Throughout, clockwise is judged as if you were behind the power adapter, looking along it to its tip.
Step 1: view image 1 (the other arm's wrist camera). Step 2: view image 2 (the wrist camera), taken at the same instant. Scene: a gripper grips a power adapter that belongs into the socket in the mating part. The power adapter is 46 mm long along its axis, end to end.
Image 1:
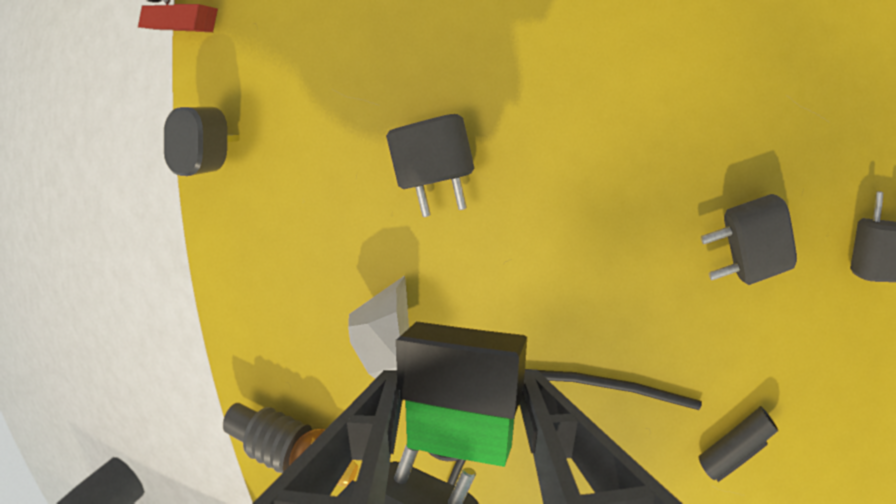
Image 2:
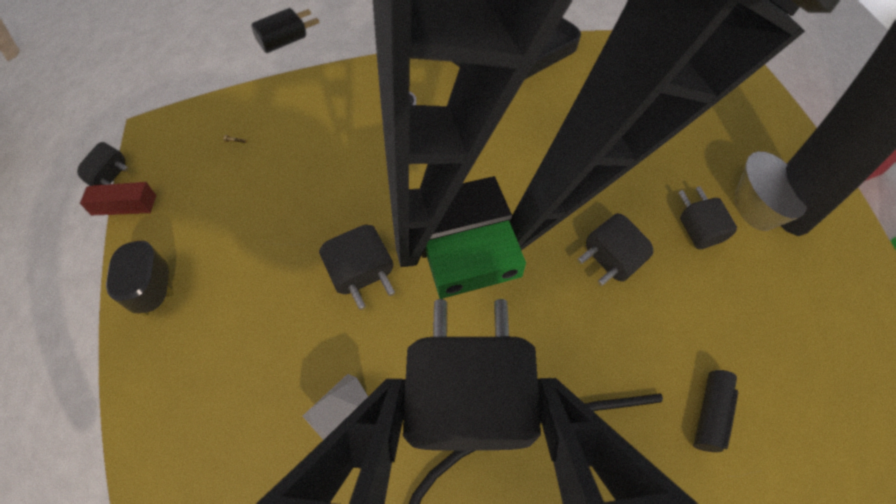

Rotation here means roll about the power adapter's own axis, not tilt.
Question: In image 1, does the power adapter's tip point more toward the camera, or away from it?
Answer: toward
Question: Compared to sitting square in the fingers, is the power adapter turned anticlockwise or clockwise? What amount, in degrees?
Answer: 0 deg
